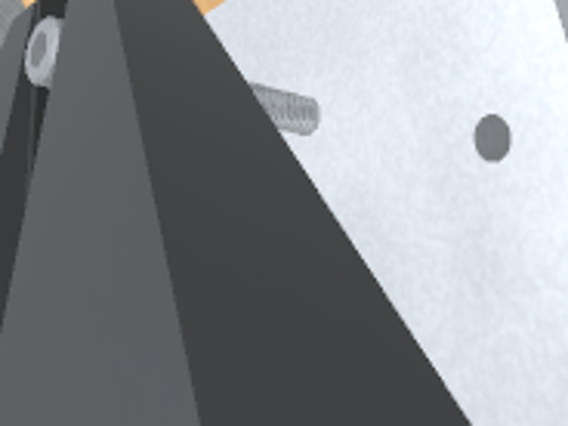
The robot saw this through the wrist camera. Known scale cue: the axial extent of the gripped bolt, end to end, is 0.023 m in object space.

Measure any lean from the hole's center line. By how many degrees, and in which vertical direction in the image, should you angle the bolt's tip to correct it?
3.4° up
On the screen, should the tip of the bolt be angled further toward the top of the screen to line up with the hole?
Yes
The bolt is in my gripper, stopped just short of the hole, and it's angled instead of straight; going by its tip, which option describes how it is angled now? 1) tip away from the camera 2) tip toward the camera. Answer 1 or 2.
2
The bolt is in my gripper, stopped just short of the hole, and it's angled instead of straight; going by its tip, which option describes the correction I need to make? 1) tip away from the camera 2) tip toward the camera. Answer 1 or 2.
1
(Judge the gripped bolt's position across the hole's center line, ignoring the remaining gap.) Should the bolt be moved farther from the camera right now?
Yes
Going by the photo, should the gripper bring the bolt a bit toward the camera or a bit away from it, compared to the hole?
A bit away from the camera, 1 mm.
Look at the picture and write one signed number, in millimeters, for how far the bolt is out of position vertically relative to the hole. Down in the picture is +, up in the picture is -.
+1 mm
